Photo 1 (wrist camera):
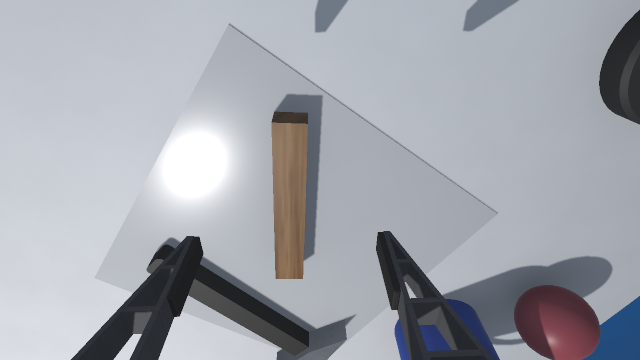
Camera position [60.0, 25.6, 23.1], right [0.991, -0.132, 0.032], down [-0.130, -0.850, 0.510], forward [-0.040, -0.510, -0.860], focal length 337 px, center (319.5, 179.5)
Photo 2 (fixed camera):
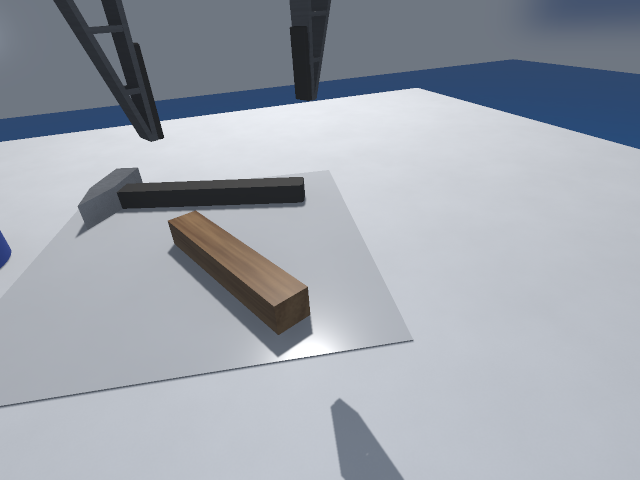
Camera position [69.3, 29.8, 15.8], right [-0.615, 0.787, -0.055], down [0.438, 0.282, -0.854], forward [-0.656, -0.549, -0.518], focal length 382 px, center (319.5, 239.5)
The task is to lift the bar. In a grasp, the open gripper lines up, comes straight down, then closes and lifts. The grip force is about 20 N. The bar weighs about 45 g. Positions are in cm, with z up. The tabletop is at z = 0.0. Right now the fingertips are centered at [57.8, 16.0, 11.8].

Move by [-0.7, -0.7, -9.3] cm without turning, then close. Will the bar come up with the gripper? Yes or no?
No
